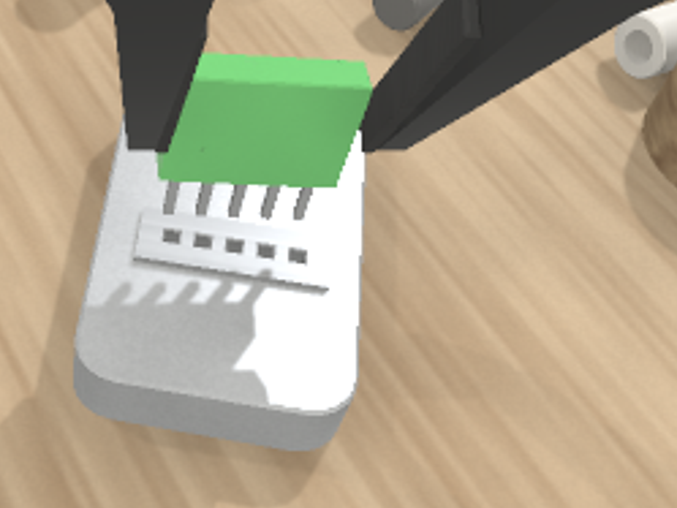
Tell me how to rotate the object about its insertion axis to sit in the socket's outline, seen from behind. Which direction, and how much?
Clockwise, 11 degrees

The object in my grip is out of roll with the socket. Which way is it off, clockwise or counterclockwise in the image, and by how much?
Counterclockwise, by 11°.

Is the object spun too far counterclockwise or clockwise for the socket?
Counterclockwise

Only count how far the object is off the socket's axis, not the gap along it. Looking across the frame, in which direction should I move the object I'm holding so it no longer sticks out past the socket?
To the right.

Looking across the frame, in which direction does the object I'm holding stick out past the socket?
To the left.

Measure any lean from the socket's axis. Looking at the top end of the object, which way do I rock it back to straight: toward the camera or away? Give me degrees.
Toward the camera, 5°

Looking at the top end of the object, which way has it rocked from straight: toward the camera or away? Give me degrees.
Away from the camera, 5°

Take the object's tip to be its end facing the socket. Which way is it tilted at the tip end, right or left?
left
